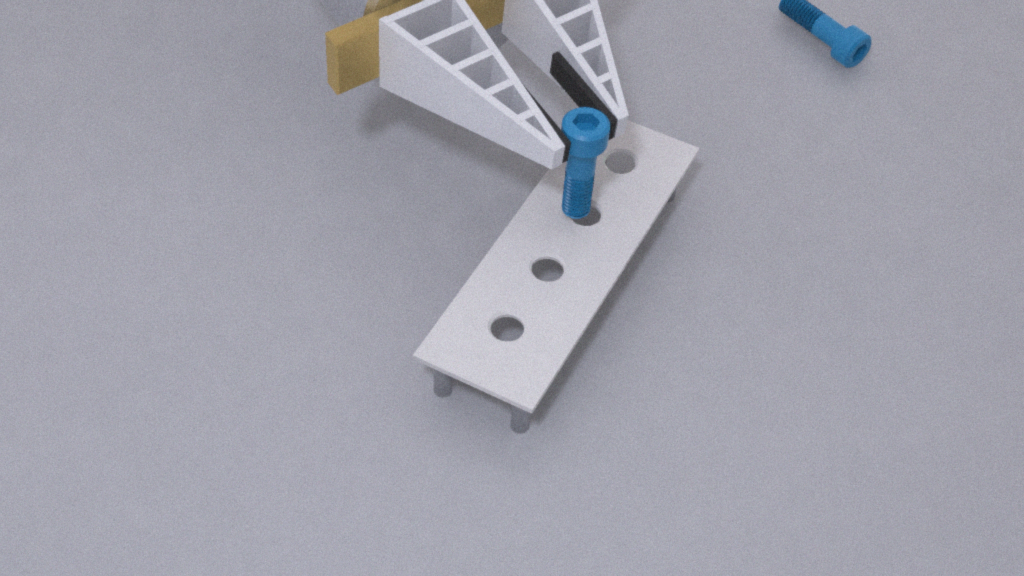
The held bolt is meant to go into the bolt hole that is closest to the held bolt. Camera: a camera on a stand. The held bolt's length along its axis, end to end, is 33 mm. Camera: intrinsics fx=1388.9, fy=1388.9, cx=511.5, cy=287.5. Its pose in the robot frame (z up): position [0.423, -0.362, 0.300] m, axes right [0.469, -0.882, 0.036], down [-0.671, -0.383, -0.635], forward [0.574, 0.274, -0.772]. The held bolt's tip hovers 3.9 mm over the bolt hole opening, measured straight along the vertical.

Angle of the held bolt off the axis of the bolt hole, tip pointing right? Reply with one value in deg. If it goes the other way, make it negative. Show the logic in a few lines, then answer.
Tip at (575, 208)
30 mm back along its center line: (585, 129)
If it were straight, that would be at (584, 129)
The difference has a component of 1.3 px right
At about 3.91 px/mm, that's 1.3 / 3.91 = 0.3 mm
Its upper end leans asin(0.3 / 30) = 1° that way, so its tip points left
Final answer: -1
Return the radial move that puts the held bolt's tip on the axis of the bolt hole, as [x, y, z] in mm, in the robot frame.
[3.6, -1.5, 0.0]
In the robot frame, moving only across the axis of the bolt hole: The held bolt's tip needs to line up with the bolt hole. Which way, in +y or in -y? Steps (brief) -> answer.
Move right ≈ 2.8 mm, along [0.37, -0.93, 0.00]
Move away from the camera ≈ 2.8 mm, along [0.93, 0.37, 0.00]
y: 2.8 × -0.93 + 2.8 × 0.37 = -1.6 mm
Final answer: -y
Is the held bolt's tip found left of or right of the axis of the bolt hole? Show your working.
Tip at (575, 208), bolt hole at (585, 212)
Gap along the axis ≈ 3.9 mm
Pushed straight in, it lands at (574, 218)
Its miss has a component of 10.0 px left
Scale that way ≈ 3.64 px/mm
Offset = 10.0 / 3.64 = 2.7 mm
Final answer: left
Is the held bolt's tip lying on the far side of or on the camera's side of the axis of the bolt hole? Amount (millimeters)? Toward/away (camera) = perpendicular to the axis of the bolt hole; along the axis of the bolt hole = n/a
camera's side, 2.8 mm
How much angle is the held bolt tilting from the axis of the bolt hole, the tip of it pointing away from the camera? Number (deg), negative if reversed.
0
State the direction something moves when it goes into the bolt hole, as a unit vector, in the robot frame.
[0.00, 0.00, -1.00]
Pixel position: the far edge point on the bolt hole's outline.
(586, 200)
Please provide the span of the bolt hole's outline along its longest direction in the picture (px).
32 px
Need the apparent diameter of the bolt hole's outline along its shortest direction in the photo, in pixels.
23 px
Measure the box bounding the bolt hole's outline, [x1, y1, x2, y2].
[569, 200, 601, 223]
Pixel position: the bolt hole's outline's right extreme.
(601, 213)
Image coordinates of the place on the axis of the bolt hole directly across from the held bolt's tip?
(586, 202)
